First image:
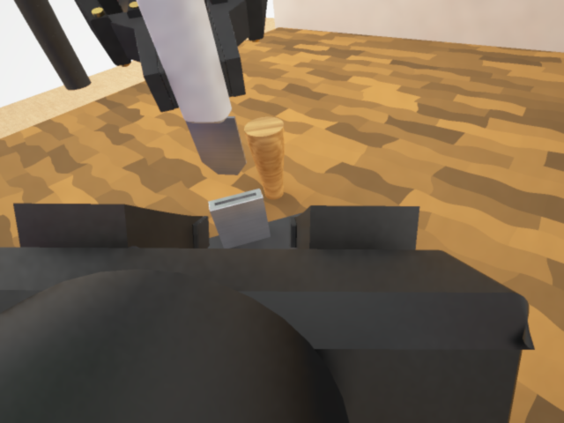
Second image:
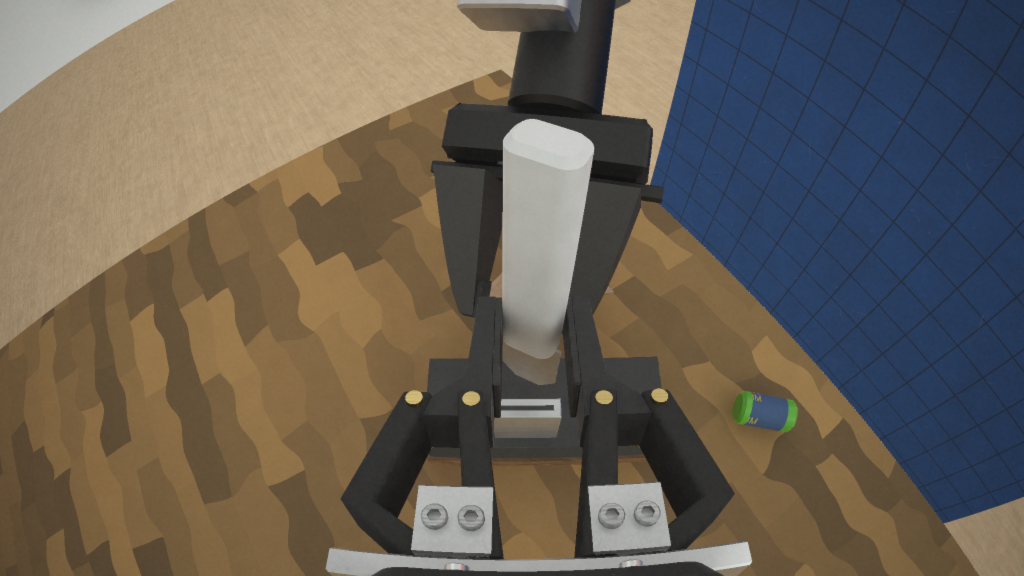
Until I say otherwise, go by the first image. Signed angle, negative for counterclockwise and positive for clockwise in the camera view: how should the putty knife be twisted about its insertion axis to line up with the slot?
-27°
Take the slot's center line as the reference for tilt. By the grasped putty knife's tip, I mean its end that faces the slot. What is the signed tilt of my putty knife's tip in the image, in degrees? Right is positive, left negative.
2°
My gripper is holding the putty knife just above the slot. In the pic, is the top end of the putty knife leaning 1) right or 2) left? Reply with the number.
2
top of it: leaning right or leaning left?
left
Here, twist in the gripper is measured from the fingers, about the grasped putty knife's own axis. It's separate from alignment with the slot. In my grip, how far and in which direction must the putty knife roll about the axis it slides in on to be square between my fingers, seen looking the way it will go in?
27° counterclockwise
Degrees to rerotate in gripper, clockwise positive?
-27°
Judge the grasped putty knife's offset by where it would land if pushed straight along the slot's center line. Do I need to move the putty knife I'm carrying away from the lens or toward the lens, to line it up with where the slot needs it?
I need to move it away from the lens.
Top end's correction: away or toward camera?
away
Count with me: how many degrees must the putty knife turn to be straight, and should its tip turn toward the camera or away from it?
4 degrees, toward the camera.
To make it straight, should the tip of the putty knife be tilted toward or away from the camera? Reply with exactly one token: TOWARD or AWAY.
TOWARD
